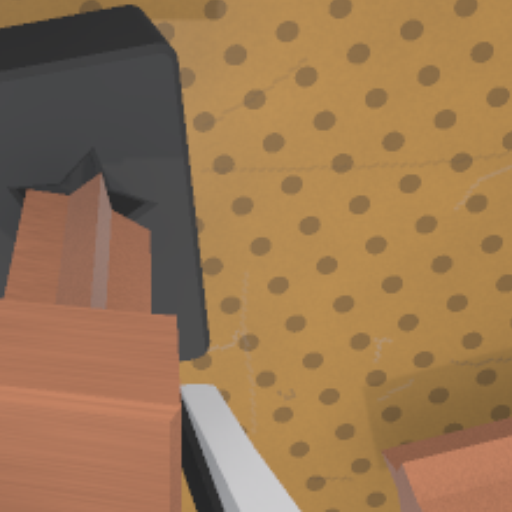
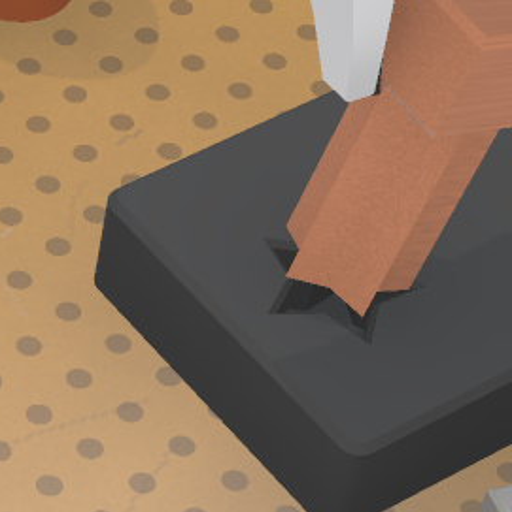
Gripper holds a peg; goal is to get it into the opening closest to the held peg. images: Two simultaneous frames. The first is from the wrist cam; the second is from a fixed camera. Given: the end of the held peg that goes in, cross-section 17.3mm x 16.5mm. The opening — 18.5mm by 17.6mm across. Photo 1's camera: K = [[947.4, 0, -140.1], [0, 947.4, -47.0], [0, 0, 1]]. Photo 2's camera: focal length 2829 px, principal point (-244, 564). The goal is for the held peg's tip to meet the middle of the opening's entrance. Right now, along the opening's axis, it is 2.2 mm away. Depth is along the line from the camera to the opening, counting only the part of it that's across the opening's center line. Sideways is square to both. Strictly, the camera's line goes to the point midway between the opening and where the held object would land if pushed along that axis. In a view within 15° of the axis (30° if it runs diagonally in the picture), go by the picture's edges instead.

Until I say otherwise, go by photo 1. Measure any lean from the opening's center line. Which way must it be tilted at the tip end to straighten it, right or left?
left
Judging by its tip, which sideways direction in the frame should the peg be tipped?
Left
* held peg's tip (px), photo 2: (340, 268)
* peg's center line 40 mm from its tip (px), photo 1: (58, 453)
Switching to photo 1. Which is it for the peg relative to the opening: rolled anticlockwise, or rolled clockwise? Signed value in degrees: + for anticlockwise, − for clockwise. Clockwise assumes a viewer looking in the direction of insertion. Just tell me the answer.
-6
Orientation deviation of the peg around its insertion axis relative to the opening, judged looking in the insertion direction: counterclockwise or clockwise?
clockwise
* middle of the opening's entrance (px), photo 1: (78, 217)
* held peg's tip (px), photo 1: (82, 226)
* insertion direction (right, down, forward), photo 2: [-0.02, 0.60, 0.80]
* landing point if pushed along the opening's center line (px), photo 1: (78, 217)
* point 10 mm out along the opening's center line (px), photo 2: (352, 224)
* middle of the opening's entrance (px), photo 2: (337, 280)
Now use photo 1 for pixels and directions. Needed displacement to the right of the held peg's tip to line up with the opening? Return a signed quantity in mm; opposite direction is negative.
0.0
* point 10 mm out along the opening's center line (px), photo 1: (95, 259)
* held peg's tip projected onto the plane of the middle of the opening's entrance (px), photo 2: (337, 280)
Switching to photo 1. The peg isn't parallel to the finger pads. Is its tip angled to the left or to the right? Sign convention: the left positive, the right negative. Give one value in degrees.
-18
